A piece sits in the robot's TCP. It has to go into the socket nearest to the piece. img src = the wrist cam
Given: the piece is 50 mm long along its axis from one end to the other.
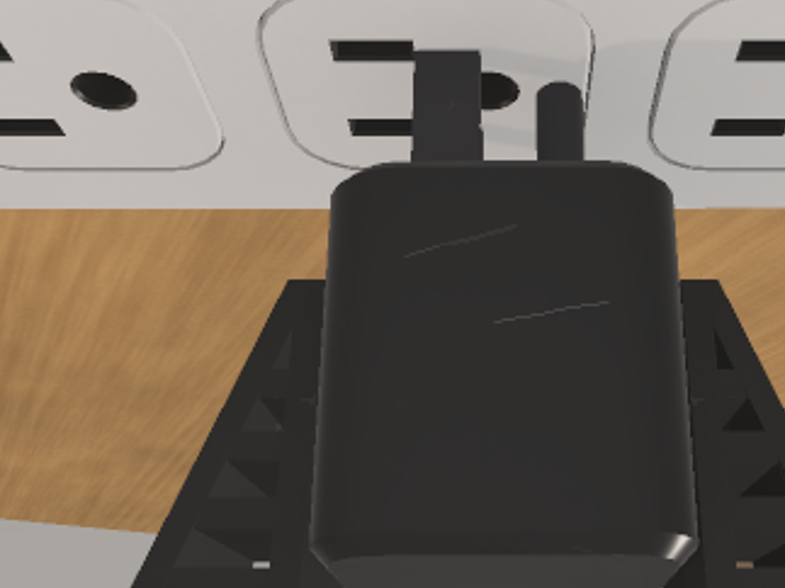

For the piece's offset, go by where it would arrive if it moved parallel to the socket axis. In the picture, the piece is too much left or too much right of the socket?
Too much right

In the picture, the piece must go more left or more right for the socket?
More left
